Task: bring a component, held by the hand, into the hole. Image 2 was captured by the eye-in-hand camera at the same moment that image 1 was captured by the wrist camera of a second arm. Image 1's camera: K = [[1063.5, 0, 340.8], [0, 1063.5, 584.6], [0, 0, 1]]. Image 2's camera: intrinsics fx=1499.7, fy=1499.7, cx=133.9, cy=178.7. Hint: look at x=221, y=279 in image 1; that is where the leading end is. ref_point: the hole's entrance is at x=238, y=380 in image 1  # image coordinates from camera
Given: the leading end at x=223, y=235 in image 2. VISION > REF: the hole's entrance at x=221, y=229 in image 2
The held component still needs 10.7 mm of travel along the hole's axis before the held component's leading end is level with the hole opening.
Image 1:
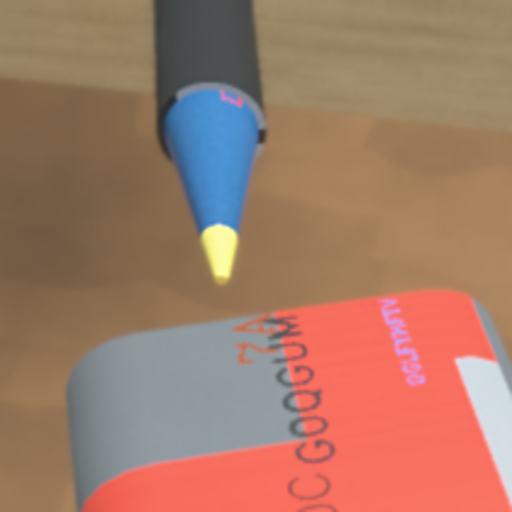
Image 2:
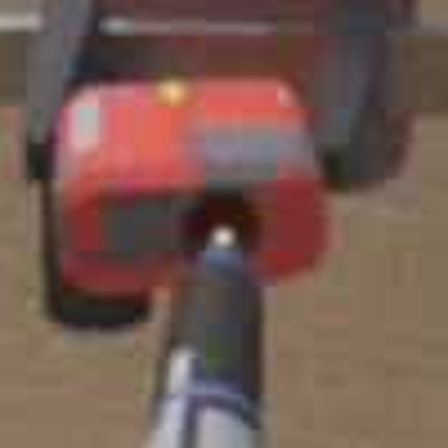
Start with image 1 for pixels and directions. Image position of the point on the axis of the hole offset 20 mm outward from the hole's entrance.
x=210, y=255

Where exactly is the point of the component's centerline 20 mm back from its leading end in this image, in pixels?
x=213, y=153

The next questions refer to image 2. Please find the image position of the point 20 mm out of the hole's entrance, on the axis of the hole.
x=231, y=290

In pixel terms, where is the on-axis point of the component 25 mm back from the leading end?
x=217, y=306

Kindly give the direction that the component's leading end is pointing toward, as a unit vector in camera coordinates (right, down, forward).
[0.09, -0.34, 0.94]

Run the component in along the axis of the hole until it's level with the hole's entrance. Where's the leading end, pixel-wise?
x=218, y=205

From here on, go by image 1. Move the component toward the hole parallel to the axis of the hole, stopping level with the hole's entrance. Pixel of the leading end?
x=237, y=349

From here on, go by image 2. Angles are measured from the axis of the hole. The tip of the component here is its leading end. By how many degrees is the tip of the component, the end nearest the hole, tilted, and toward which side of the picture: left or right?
6° to the right

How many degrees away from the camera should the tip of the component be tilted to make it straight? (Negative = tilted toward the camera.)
-5°

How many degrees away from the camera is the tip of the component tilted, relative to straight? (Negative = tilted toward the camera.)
5°

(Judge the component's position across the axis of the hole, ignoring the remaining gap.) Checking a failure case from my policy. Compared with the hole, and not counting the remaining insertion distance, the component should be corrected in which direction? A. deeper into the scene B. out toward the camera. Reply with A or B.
A

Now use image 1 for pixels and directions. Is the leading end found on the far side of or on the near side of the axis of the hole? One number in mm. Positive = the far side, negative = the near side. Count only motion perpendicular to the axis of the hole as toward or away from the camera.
-4.2

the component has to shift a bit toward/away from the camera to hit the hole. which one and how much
away, 4.2 mm
